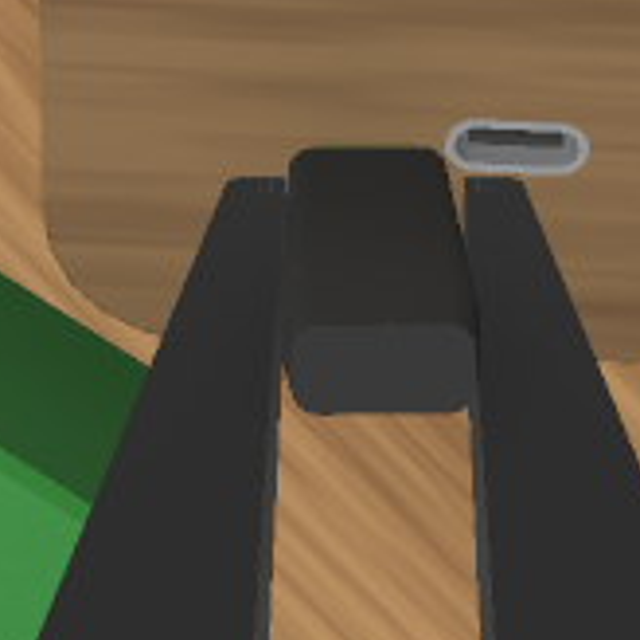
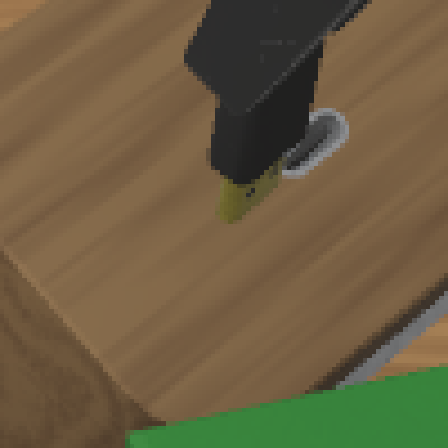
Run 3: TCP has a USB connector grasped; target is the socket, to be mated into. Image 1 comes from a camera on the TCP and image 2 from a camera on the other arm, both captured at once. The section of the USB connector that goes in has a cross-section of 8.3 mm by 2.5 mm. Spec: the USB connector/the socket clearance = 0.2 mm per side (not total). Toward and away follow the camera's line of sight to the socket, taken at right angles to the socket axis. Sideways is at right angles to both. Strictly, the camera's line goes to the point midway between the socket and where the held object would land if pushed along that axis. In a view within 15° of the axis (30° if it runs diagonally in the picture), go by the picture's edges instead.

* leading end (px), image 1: (365, 160)
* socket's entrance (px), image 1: (516, 147)
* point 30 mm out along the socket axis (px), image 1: (543, 425)
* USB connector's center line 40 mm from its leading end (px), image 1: (380, 331)
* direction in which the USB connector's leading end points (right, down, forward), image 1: [-0.02, -0.16, 0.99]
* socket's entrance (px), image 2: (309, 142)
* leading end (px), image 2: (247, 197)
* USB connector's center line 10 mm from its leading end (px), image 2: (260, 126)
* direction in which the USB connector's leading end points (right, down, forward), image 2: [-0.14, 0.69, 0.71]
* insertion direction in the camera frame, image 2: [-0.39, 0.46, 0.80]
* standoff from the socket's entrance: 1.5 mm
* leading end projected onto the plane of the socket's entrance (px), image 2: (242, 204)
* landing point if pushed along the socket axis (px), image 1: (365, 148)

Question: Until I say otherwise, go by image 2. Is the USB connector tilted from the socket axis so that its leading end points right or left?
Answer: right

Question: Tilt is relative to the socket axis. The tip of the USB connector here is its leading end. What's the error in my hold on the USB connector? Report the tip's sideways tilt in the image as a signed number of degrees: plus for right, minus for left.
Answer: 20°

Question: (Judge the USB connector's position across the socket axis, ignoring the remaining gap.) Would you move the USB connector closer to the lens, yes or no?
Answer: No

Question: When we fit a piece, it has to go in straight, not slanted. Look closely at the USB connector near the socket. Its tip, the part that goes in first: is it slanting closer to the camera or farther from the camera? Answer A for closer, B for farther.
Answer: A

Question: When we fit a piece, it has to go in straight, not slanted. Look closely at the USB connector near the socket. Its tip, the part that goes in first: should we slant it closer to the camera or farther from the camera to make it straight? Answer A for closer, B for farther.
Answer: B
